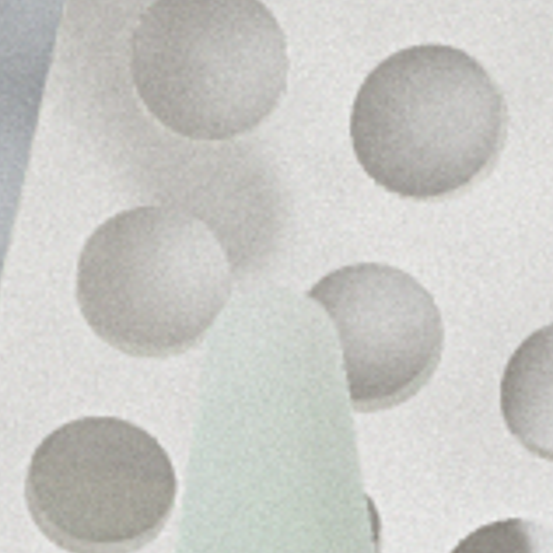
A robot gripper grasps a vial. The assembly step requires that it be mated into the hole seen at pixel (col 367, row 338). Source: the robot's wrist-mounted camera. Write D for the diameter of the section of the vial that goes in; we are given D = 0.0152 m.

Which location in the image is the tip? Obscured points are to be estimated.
(273, 351)
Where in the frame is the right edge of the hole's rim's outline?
(443, 337)
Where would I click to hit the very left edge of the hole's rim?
(290, 339)
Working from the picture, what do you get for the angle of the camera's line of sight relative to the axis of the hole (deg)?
15 degrees
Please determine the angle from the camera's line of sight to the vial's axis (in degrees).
16 degrees
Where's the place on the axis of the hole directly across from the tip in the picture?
(379, 372)
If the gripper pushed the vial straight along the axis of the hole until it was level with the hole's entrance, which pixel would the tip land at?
(269, 319)
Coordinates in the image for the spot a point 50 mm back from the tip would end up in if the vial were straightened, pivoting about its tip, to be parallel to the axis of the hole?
(290, 503)
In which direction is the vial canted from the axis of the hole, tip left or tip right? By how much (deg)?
right, 1 degree
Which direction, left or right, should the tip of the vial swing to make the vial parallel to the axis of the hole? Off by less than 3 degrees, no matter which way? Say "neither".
neither
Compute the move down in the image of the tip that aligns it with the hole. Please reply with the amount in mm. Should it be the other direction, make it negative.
3
